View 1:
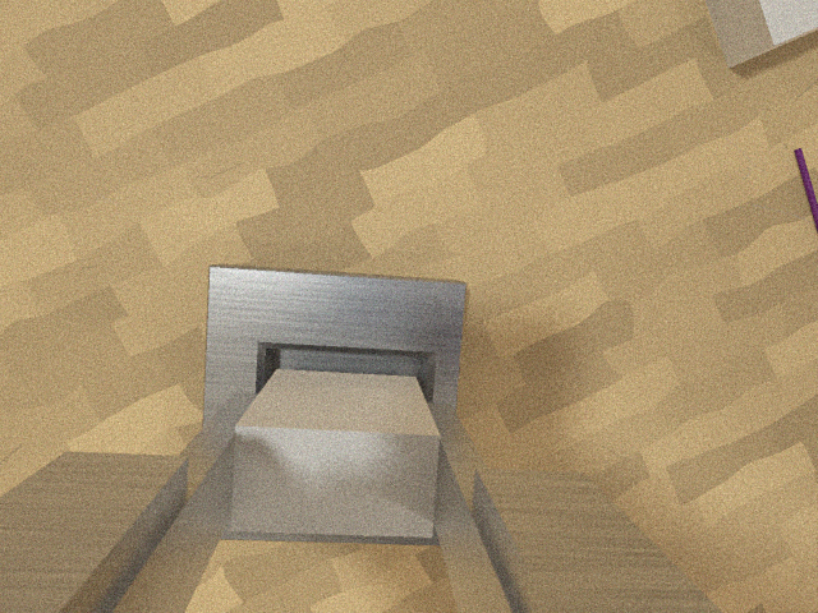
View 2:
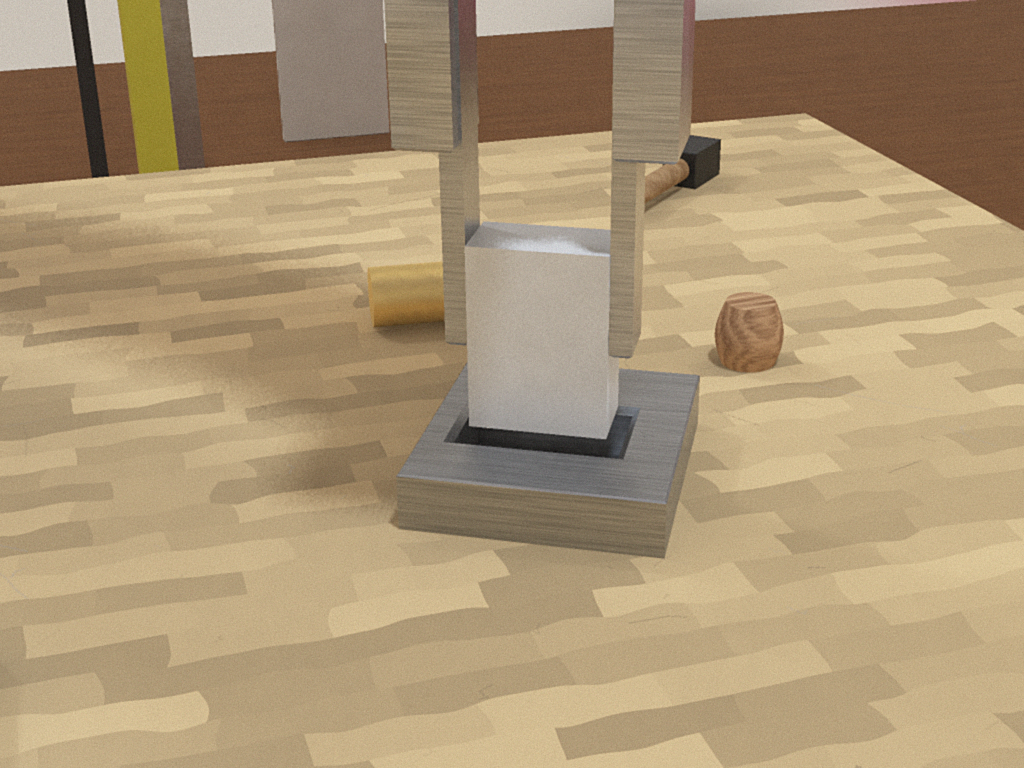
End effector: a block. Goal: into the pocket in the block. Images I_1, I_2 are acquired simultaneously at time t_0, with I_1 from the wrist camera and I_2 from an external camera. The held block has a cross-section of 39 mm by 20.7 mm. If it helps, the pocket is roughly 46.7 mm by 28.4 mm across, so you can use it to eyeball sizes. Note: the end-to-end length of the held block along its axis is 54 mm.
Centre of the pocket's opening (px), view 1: (344, 402)
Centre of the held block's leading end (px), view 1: (344, 408)
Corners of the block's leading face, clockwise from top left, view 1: (277, 369), (415, 376), (410, 447), (273, 440)
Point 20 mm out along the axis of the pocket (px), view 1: (342, 423)
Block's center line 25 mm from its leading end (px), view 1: (341, 436)
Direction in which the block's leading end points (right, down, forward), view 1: [-0.08, -0.09, 0.99]
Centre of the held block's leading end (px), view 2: (544, 416)
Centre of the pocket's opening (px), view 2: (543, 424)
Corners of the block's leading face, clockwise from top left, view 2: (486, 394), (617, 406), (606, 439), (469, 426)
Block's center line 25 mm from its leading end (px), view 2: (544, 335)
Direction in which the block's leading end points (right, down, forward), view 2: [0.01, 0.90, 0.43]
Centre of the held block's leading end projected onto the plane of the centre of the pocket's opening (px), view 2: (544, 422)
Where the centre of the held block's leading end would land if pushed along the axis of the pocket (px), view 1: (344, 406)
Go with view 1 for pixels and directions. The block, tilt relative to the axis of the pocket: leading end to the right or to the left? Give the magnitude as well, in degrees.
0°
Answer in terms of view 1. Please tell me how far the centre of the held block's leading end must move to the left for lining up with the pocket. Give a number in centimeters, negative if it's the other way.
0.0
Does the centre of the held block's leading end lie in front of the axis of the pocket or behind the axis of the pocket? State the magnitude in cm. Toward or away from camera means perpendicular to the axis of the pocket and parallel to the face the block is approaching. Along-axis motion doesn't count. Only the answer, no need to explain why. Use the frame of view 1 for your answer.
0.1 cm behind
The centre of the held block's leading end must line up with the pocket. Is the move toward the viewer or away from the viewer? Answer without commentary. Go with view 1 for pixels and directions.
Toward
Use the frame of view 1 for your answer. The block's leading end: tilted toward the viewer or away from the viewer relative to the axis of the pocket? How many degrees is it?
0°
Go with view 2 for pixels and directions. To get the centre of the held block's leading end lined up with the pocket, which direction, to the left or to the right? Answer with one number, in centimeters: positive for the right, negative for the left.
0.0
